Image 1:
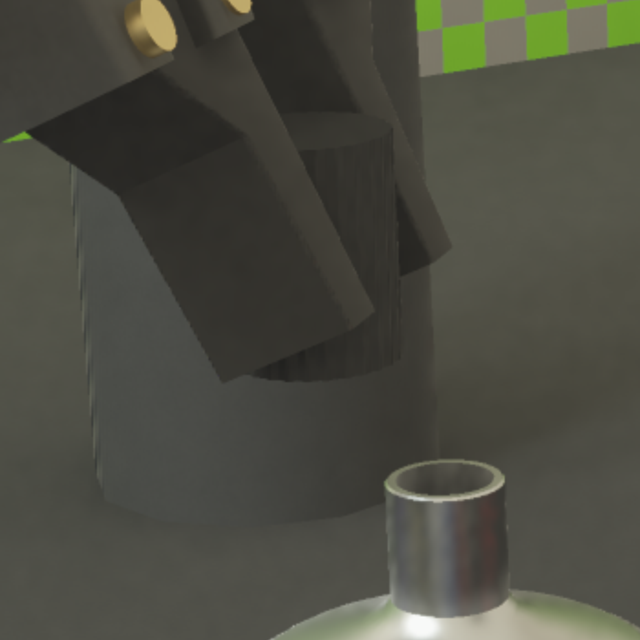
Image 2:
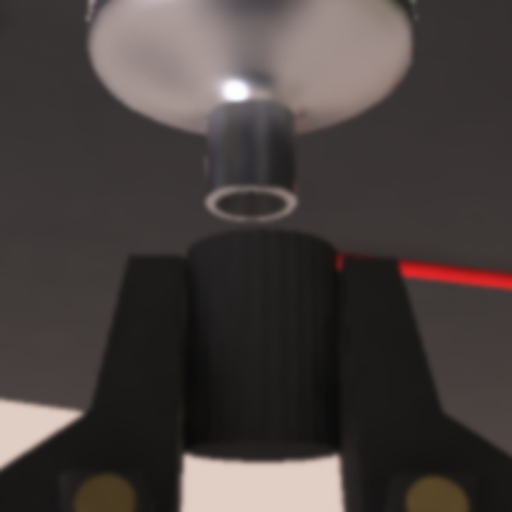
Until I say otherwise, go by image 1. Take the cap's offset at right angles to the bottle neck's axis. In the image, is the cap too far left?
Yes

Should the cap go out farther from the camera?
No

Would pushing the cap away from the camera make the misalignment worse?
Yes
